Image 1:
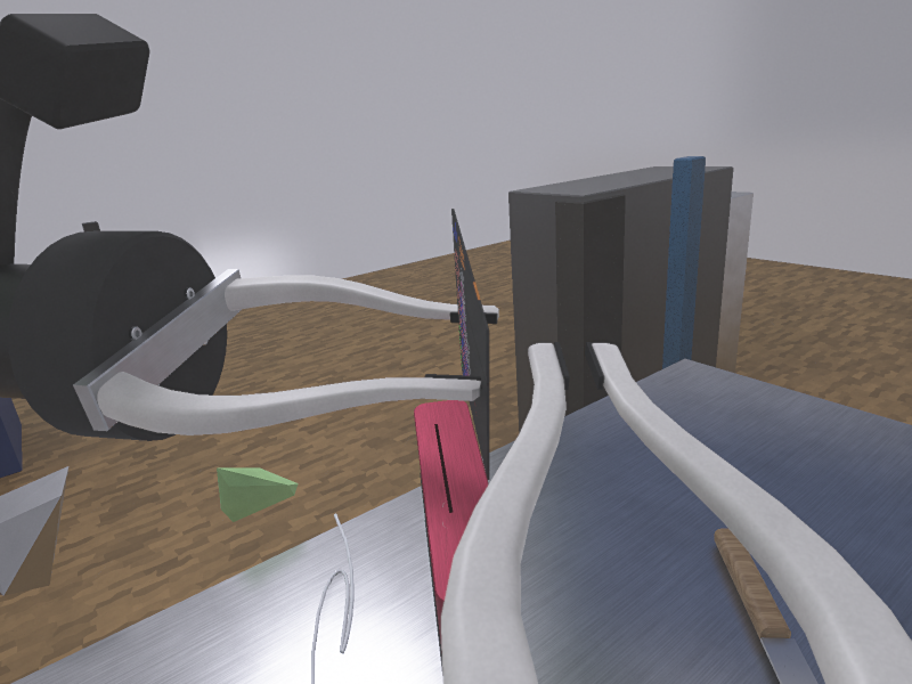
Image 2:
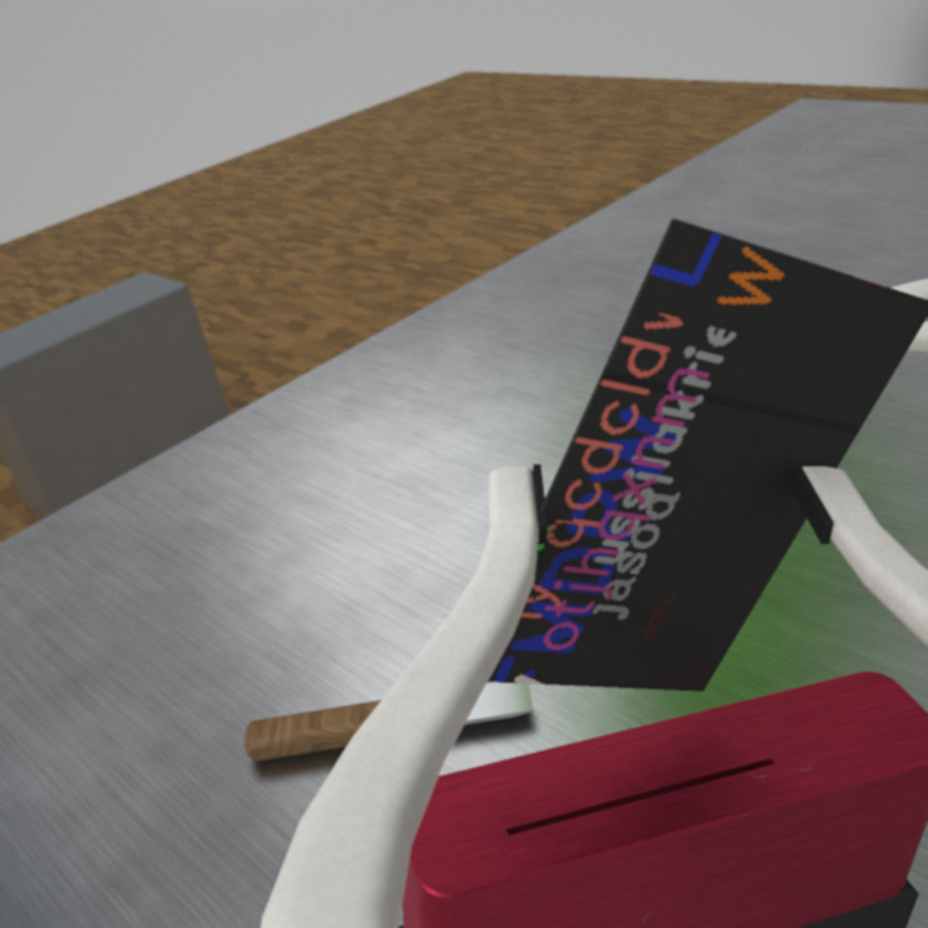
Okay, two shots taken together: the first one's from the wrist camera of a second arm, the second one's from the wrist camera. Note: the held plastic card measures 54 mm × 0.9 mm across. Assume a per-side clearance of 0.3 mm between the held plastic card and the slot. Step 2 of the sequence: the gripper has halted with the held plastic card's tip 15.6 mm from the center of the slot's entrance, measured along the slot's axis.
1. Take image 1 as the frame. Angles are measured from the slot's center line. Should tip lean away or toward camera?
toward
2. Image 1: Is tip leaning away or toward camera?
away
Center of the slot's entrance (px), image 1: x=442, y=463
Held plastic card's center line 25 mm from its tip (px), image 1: x=473, y=384
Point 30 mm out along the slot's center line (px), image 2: x=661, y=674
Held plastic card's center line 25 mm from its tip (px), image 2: x=646, y=581
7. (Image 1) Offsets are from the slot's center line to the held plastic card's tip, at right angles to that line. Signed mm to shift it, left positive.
14.3 mm
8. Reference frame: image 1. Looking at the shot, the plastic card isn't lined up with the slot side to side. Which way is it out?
Right
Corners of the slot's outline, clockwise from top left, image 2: x=510, y=827, x=767, y=759, x=771, y=764, x=513, y=834
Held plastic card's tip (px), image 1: x=474, y=420
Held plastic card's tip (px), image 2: x=590, y=685
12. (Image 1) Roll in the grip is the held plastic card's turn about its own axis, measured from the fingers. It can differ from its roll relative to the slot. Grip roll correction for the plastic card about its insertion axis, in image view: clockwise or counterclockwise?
clockwise
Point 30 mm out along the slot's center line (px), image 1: x=437, y=404
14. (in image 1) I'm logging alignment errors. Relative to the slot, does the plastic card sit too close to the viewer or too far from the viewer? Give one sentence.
It sits too far from the viewer.
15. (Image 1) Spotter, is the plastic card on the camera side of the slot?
No
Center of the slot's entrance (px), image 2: x=645, y=795
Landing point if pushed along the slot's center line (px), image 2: x=585, y=744
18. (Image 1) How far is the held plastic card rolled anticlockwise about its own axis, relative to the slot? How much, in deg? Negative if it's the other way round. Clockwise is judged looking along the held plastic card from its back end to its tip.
1
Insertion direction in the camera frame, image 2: [0.00, 0.86, 0.51]
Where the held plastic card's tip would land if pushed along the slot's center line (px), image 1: x=476, y=450
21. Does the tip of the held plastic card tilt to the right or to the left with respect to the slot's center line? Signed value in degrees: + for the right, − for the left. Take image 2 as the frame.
-19
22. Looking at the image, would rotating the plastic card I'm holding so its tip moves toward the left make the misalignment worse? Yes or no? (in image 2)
Yes
